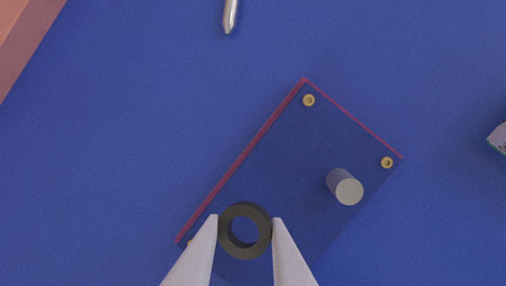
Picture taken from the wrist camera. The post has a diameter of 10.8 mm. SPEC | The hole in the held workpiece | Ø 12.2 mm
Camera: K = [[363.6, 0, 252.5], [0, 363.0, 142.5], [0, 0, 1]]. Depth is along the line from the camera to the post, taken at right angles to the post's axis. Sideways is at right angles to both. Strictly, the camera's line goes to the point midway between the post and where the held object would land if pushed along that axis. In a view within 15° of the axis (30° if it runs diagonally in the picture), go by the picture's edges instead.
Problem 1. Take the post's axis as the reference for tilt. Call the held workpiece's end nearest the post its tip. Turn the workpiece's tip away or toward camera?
toward

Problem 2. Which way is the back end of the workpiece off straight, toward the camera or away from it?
Toward the camera, by 7°.

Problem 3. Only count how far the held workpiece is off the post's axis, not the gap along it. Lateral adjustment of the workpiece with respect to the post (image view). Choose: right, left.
Right

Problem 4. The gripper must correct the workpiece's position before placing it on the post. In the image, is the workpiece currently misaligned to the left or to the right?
To the left

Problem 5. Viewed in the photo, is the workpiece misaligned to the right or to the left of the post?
Left

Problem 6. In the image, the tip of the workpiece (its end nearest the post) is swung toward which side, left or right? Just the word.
right

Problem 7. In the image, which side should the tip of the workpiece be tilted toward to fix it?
Left
